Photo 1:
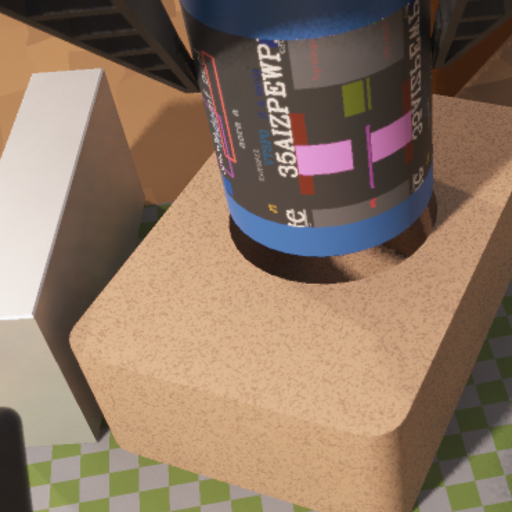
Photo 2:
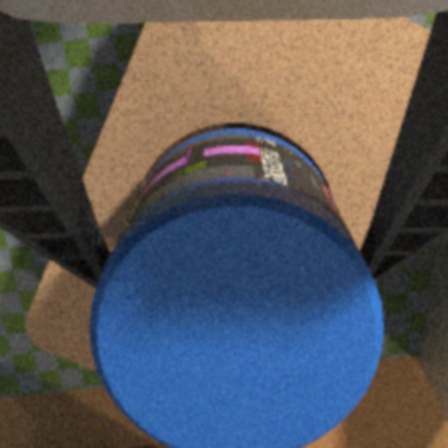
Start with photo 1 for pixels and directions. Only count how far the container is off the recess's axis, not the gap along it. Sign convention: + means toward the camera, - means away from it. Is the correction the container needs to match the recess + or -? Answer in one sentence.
The correction is -.
